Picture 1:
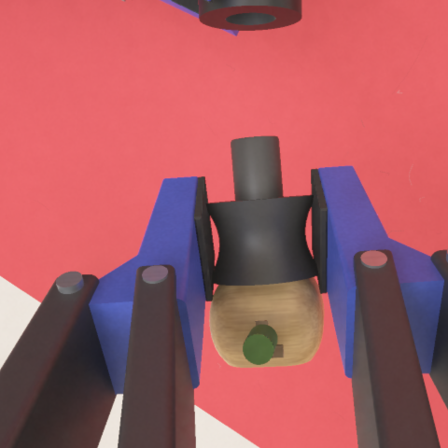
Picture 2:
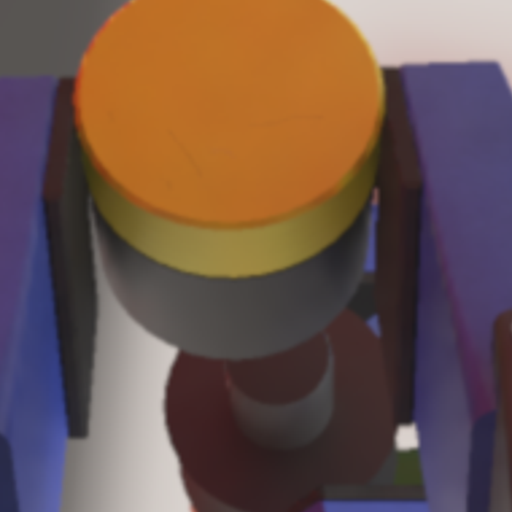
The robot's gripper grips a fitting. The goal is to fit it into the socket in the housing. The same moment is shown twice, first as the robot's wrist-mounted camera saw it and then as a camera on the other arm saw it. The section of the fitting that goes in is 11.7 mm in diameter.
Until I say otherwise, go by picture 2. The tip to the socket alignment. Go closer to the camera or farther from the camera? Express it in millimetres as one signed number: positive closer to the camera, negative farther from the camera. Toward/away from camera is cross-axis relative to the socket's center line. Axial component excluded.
0.9
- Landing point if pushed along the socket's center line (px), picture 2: (279, 226)

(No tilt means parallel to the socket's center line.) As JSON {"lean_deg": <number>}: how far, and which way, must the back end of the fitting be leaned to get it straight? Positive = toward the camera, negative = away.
{"lean_deg": 4}

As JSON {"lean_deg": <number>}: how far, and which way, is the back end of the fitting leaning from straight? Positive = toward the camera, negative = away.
{"lean_deg": -4}
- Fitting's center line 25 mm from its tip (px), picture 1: (262, 243)
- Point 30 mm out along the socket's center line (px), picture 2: (238, 370)
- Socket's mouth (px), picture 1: (250, 19)
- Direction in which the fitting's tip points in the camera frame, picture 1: [-0.08, -1.00, -0.06]
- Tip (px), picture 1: (254, 138)
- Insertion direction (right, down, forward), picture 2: [-0.02, -0.50, -0.87]
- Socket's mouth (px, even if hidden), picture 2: (234, 236)
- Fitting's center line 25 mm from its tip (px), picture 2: (285, 430)
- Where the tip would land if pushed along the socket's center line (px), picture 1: (251, 14)
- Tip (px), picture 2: (277, 356)

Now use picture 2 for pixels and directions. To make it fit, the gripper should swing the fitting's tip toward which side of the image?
Right

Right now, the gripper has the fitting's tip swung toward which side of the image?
Left

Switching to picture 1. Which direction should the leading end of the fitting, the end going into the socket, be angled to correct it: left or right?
right

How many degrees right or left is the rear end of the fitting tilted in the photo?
3° right.
